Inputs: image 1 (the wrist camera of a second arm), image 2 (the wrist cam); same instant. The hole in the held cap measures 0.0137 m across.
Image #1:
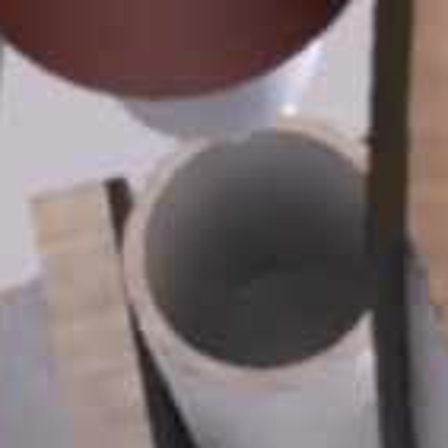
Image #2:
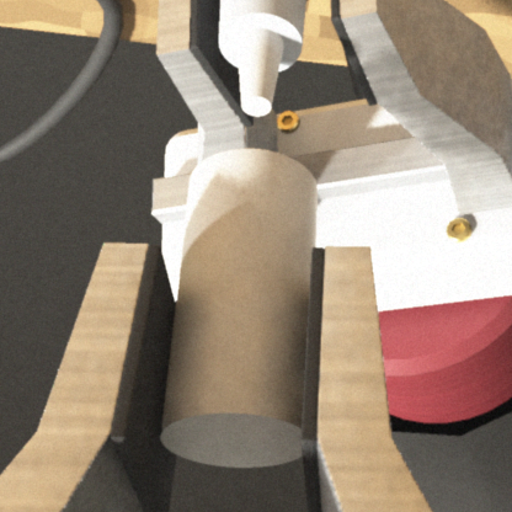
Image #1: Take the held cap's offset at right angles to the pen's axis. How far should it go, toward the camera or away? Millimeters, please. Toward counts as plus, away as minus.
-5 mm
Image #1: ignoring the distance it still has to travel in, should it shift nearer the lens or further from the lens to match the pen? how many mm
further from the lens, 5 mm
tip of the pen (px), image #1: [228, 109]
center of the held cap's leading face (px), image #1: [265, 246]
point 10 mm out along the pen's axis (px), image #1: [244, 168]
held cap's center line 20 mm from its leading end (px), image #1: [289, 337]
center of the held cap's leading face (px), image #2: [254, 187]
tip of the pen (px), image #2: [256, 106]
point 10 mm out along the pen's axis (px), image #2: [252, 169]
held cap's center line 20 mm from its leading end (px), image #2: [244, 328]
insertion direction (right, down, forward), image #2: [0.01, -0.84, 0.54]
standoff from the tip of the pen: 9 mm
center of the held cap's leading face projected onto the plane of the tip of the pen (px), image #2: [257, 132]
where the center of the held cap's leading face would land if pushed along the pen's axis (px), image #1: [252, 197]
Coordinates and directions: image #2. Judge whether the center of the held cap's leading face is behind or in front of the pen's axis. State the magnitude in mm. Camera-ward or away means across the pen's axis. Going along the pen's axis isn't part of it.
behind, 5 mm
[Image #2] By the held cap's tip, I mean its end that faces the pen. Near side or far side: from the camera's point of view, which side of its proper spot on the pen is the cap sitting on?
Far side
